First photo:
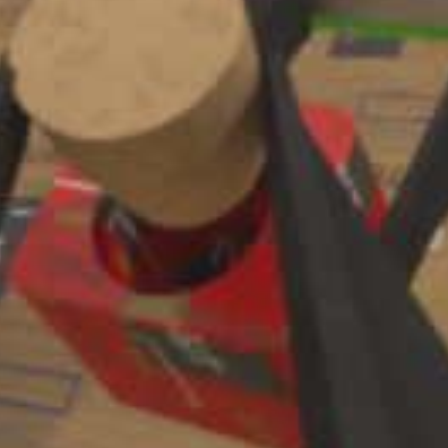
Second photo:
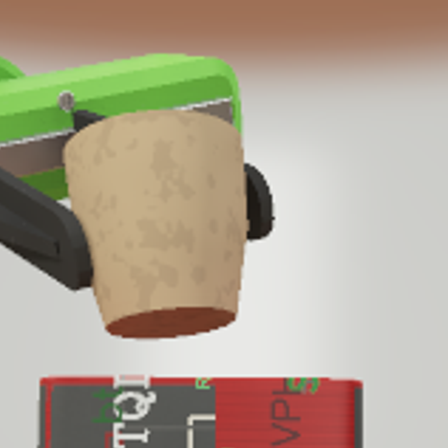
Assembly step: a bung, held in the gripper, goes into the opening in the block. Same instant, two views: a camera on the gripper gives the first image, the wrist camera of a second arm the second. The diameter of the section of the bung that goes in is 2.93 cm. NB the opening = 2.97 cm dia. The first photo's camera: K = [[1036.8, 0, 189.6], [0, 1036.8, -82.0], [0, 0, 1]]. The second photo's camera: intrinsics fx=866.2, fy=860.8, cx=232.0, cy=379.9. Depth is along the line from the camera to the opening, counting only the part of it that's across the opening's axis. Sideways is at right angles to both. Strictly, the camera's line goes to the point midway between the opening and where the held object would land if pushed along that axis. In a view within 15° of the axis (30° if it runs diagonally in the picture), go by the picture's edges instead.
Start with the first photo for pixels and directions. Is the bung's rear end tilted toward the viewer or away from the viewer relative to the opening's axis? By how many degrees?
Toward, 7°

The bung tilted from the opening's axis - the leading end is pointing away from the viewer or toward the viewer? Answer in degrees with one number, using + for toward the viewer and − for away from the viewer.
-7

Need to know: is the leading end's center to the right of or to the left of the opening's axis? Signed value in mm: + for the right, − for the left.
5.0

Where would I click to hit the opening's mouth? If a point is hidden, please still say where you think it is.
(179, 206)

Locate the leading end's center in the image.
(188, 157)

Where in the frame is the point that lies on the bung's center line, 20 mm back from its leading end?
(148, 80)

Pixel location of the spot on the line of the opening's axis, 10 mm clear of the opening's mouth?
(155, 169)

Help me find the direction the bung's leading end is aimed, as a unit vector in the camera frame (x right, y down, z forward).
[0.26, 0.67, 0.69]

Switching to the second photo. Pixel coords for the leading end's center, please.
(171, 324)

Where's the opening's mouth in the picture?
(201, 389)

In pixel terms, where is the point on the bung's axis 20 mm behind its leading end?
(160, 211)

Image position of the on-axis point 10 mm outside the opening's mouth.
(202, 331)

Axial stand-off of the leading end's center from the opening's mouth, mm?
10.9 mm

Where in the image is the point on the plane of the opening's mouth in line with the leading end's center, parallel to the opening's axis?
(170, 388)

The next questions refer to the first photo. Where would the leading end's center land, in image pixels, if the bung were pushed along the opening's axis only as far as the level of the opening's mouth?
(213, 198)

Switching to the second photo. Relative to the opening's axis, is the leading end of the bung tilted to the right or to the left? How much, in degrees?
Right, 7°

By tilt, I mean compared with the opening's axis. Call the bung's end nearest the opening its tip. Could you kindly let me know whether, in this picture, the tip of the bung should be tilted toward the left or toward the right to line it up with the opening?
The tip should be tilted toward the left.

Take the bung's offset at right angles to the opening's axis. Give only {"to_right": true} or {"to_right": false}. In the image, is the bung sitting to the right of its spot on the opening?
{"to_right": false}

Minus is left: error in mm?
-5.2 mm
